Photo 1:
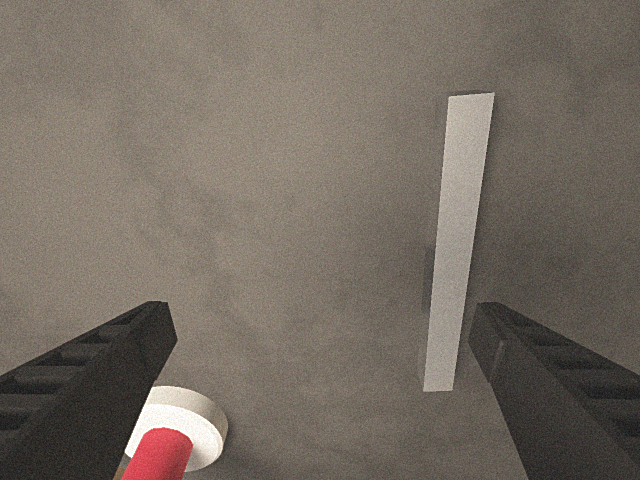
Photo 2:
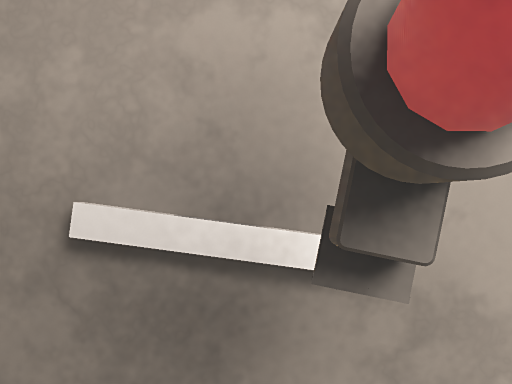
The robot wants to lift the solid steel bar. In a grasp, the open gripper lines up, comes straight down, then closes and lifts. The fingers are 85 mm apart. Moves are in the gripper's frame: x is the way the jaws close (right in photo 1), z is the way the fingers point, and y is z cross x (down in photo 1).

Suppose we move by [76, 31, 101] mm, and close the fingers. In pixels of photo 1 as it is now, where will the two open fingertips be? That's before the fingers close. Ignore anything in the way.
[380, 246] and [527, 246]

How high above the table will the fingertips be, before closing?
15 mm

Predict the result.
It's held firmly, and lifts cleanly.
